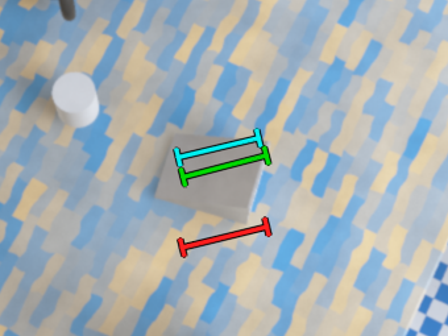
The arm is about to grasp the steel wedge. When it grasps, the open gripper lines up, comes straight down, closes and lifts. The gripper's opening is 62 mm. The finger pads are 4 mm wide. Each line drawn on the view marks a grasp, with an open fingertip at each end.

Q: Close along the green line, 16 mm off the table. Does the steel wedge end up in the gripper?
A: No.
